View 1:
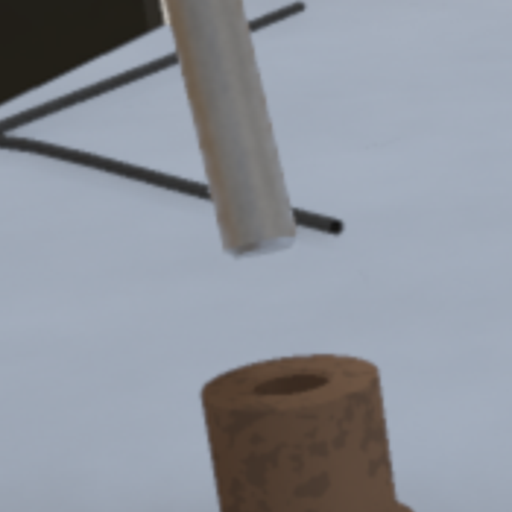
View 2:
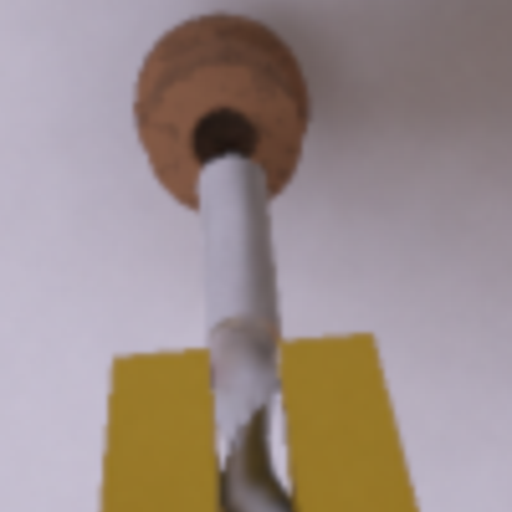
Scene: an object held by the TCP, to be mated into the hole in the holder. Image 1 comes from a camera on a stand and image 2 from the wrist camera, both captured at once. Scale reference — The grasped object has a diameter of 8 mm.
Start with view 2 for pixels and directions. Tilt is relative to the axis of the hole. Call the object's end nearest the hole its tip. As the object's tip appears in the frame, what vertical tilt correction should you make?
Tip tilted down

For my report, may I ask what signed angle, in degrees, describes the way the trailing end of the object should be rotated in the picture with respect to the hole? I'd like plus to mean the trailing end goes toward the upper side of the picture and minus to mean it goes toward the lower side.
+20°

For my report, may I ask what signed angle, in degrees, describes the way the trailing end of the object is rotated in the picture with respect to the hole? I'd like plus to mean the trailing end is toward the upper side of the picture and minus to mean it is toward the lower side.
-20°

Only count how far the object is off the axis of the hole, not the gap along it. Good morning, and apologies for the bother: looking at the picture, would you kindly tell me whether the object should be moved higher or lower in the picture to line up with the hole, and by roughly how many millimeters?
Higher, by 1 mm

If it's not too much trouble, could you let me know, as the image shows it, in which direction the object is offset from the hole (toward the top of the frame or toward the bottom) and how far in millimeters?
Toward the bottom of the frame, 1 mm

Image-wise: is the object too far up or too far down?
Too far down
